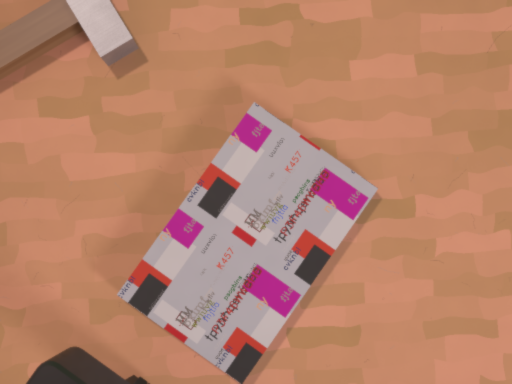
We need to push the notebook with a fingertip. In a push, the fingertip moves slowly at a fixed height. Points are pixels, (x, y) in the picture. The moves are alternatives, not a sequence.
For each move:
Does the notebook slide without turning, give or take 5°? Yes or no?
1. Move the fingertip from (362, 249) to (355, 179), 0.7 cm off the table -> No
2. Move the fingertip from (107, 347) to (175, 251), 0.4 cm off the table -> No
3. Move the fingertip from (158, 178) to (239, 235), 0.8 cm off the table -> Yes
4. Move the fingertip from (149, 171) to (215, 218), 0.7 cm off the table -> Yes
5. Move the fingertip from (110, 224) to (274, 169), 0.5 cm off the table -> No
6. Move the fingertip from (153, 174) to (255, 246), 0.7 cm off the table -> Yes
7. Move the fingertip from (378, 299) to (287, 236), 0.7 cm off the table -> No
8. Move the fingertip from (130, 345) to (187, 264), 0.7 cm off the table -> No
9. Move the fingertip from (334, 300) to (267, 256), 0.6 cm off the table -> Yes
